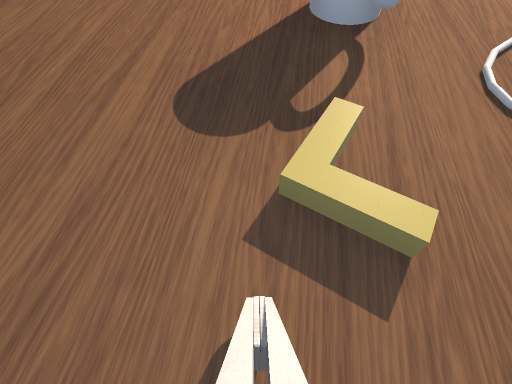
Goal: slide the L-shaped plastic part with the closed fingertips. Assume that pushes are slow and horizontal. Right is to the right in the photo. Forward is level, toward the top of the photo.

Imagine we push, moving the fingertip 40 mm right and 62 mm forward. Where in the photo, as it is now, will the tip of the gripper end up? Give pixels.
[332, 183]

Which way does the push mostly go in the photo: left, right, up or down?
up

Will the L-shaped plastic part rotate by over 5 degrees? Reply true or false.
false
